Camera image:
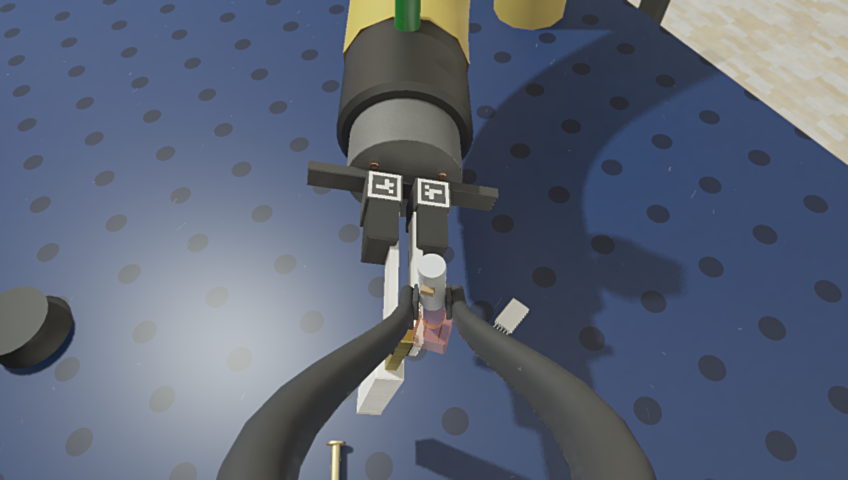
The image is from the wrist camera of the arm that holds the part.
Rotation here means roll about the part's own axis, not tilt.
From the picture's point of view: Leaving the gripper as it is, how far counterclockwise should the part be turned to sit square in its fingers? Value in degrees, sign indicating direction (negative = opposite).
16

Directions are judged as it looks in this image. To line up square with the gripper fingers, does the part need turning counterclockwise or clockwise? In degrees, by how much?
16 deg counterclockwise

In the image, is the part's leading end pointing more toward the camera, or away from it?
away

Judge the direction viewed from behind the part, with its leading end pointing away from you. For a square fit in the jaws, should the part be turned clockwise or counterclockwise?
counterclockwise
